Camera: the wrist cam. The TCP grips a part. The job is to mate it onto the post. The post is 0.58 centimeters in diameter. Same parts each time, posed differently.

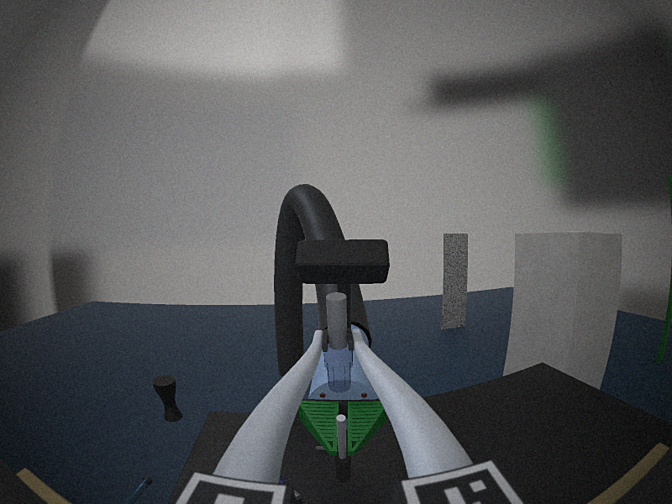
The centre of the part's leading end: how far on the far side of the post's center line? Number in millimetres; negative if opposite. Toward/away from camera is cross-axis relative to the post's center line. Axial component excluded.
0.0
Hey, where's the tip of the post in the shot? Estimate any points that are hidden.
(340, 417)
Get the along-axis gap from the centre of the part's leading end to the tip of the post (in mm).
29.3

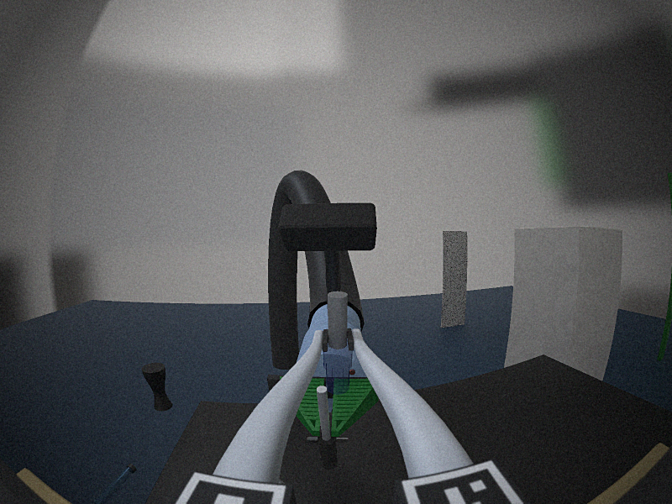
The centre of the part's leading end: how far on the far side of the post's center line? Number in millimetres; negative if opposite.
-0.9
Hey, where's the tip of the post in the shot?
(321, 389)
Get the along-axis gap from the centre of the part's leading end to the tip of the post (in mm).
1.3

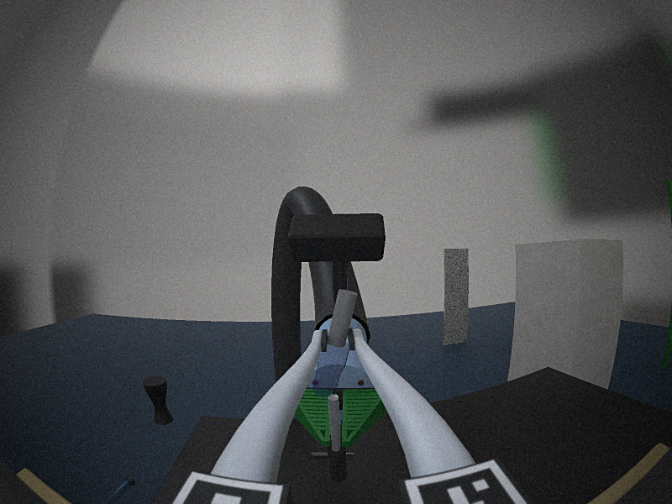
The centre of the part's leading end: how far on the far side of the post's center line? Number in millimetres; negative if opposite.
-1.2
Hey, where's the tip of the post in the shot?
(333, 397)
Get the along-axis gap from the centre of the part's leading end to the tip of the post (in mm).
5.9

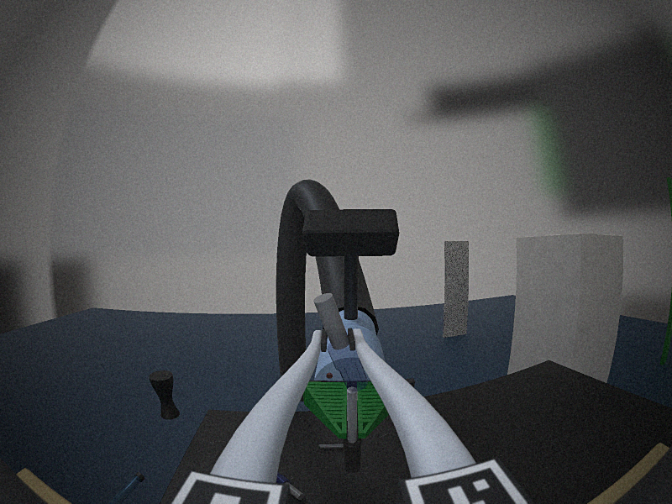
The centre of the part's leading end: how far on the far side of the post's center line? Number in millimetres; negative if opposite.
0.3
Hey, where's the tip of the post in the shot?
(352, 390)
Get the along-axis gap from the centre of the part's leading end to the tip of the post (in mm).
4.3

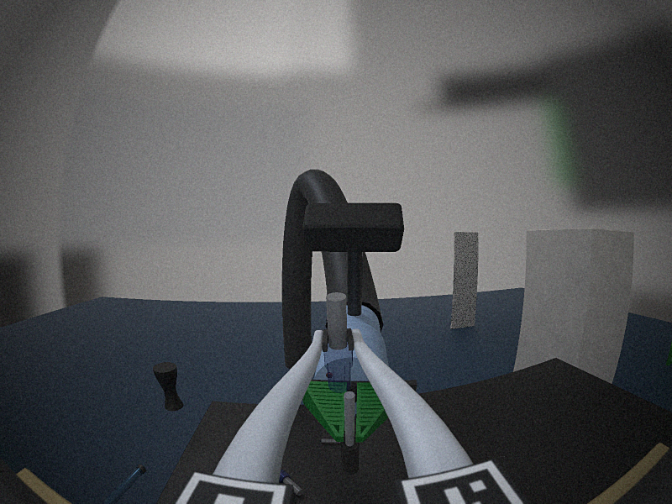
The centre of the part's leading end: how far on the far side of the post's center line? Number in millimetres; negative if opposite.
7.3
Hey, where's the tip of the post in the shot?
(349, 394)
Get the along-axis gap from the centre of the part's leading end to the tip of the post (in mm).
0.6

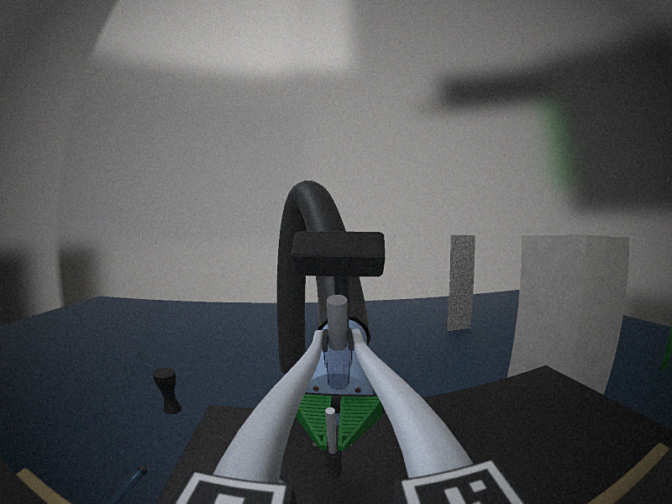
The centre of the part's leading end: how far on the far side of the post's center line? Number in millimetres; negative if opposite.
2.2
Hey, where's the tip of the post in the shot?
(330, 410)
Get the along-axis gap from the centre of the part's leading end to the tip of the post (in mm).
22.7

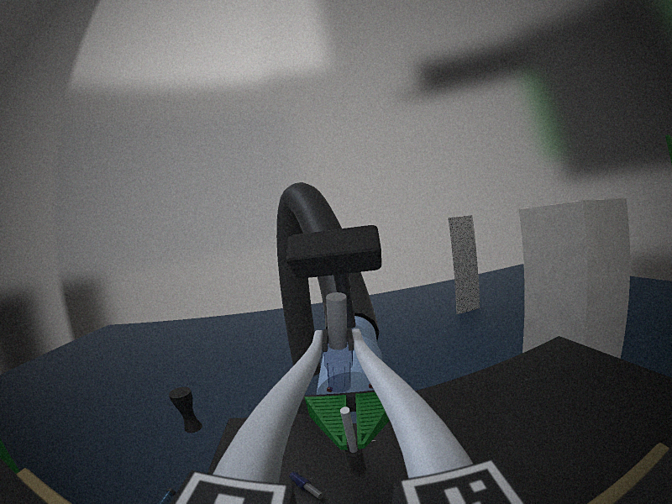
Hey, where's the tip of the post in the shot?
(344, 410)
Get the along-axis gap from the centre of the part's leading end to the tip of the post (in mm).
22.3

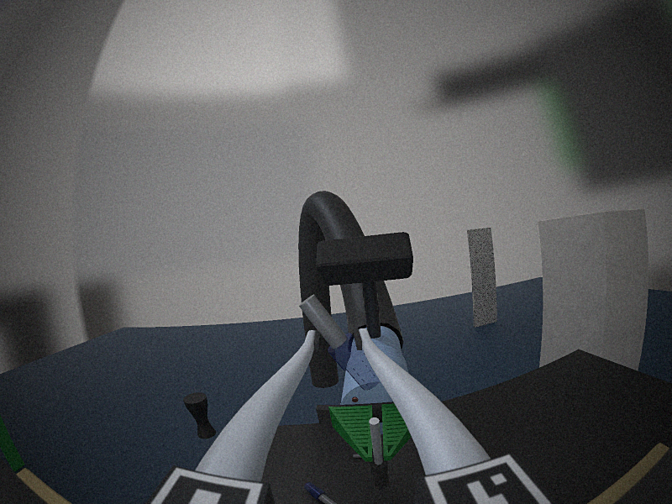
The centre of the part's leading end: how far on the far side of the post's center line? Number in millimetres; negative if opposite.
1.7
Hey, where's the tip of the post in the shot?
(374, 421)
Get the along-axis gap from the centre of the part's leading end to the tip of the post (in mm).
30.4
